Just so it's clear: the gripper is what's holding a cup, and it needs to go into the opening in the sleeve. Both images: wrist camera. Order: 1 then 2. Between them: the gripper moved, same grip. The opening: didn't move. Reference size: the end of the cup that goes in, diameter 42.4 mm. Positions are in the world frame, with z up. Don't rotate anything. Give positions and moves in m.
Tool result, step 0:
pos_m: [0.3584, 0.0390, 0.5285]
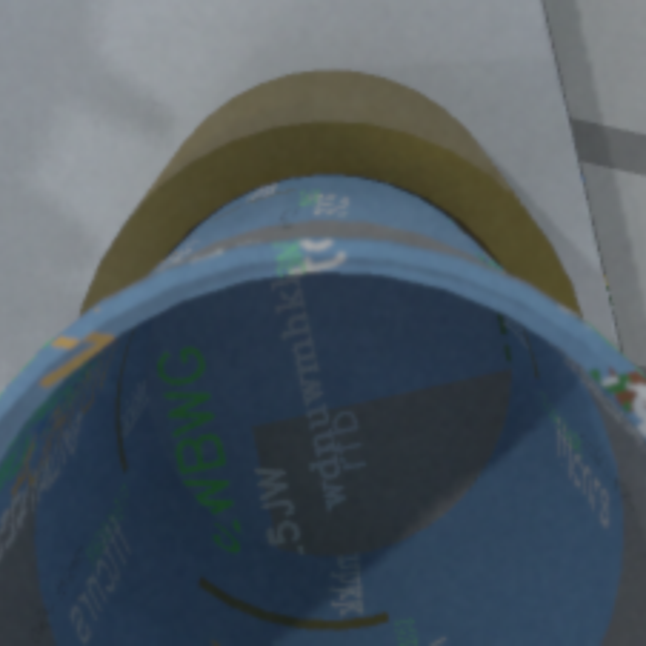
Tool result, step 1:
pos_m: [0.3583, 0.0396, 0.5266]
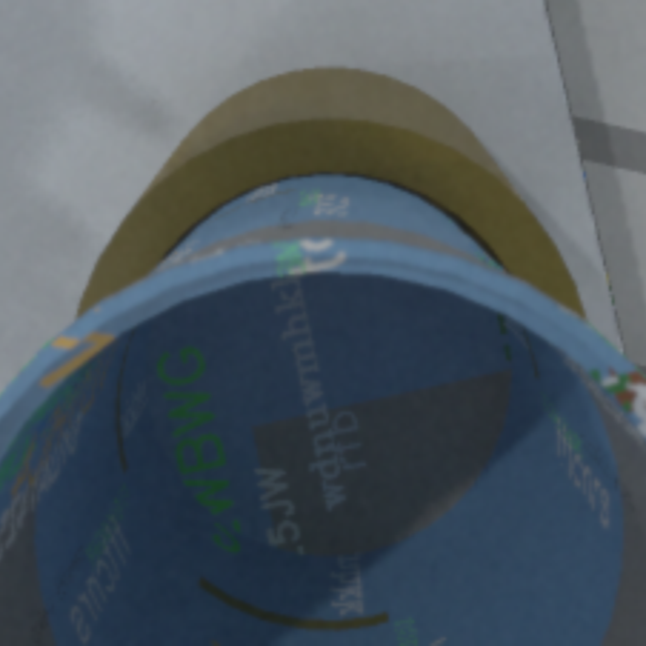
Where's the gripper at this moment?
[0.3583, 0.0396, 0.5266]
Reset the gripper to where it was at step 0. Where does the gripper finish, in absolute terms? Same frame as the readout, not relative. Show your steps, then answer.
Now at [0.3583, 0.0396, 0.5266]
Move by [0.0001, -0.0006, 0.0019]
x: 0.3583 + 0.0001 = 0.3584
y: 0.0396 - 0.0006 = 0.0390
z: 0.5266 + 0.0019 = 0.5285
Answer: [0.3584, 0.0390, 0.5285]
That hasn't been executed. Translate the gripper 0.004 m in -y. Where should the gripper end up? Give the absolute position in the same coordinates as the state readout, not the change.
[0.3583, 0.0356, 0.5266]
